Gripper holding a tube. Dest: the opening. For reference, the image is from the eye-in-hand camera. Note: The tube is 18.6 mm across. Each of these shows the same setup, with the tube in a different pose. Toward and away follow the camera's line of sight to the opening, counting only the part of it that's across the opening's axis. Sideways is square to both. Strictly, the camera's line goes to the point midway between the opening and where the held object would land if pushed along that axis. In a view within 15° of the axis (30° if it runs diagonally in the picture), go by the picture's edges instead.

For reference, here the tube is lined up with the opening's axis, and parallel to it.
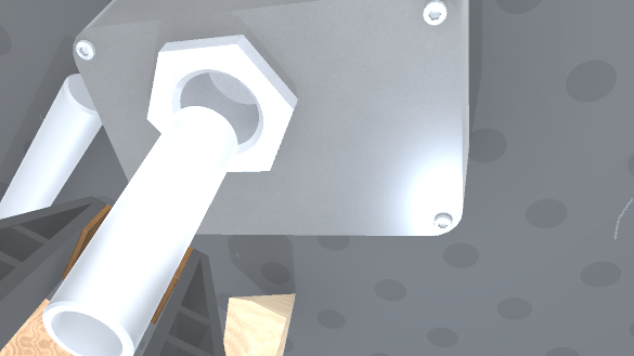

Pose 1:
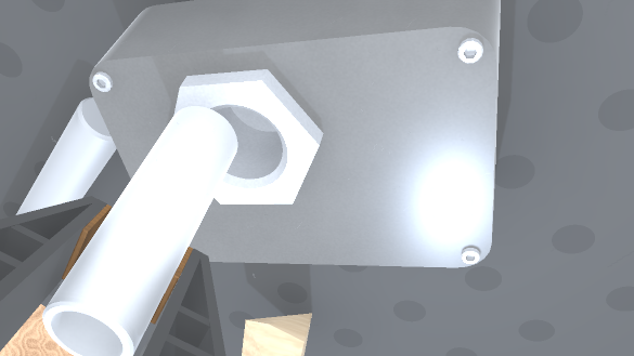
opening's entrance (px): (239, 148)

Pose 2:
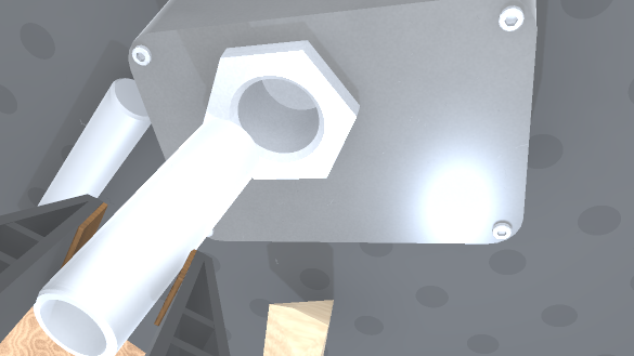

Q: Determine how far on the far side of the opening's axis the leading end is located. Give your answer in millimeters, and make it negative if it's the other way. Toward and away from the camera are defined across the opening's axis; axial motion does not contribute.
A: 7.1
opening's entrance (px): (276, 121)

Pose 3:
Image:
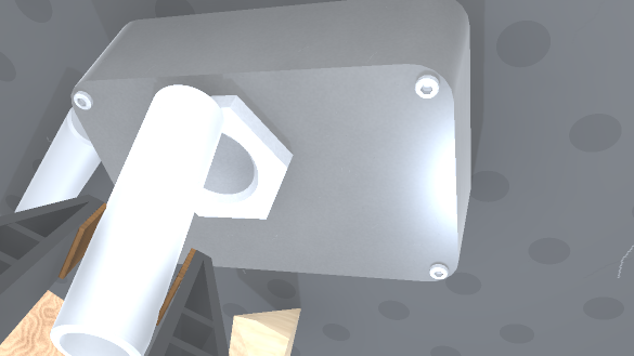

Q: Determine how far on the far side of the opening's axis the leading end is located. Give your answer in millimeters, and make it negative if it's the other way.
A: -13.0
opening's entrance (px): (213, 167)

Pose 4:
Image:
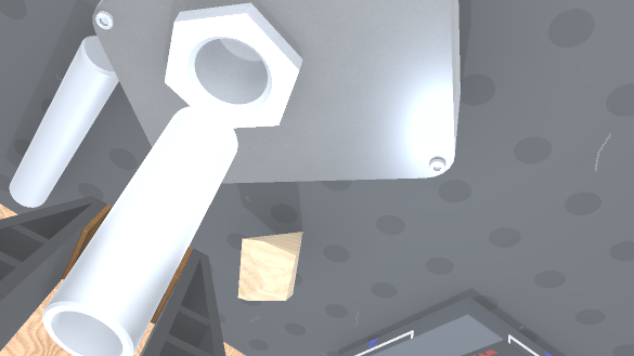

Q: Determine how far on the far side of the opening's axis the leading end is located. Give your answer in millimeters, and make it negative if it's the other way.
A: -6.0
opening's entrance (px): (229, 76)
